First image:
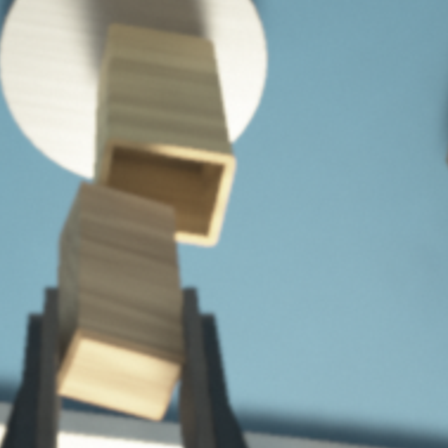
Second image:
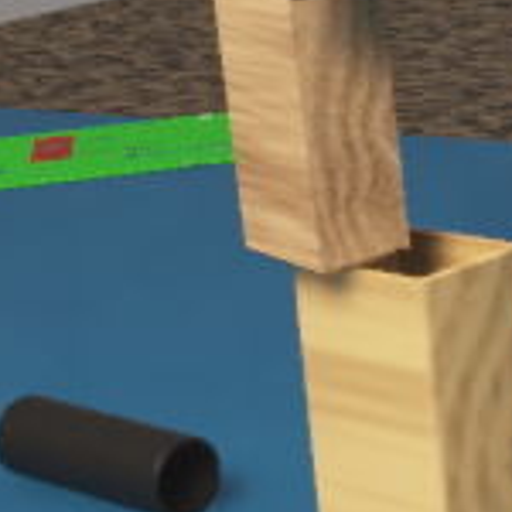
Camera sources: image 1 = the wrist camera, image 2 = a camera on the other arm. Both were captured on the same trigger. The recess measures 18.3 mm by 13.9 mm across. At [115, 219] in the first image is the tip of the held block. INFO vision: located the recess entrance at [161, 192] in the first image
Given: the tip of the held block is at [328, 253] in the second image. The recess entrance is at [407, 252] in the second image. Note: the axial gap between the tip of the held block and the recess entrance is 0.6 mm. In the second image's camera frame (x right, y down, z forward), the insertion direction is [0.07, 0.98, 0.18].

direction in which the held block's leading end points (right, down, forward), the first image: [0.00, -0.52, 0.86]
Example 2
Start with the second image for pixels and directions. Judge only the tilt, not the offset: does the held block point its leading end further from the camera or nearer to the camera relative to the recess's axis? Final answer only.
further
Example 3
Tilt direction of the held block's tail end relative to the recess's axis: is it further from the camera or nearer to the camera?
nearer
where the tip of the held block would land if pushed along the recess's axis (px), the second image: [328, 258]
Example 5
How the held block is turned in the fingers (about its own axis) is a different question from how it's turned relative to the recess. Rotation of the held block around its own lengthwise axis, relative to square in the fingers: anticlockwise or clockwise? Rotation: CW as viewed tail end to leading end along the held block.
clockwise
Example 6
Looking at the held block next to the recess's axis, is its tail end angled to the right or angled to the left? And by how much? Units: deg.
1 degree left
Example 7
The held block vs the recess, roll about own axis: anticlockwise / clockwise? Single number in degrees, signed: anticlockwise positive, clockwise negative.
-9
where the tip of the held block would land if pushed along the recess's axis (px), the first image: [115, 217]
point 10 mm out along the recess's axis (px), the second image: [398, 164]
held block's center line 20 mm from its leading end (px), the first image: [117, 288]
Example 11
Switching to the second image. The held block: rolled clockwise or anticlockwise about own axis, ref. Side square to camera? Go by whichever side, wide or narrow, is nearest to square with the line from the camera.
anticlockwise
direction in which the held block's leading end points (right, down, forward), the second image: [0.08, 0.97, 0.23]
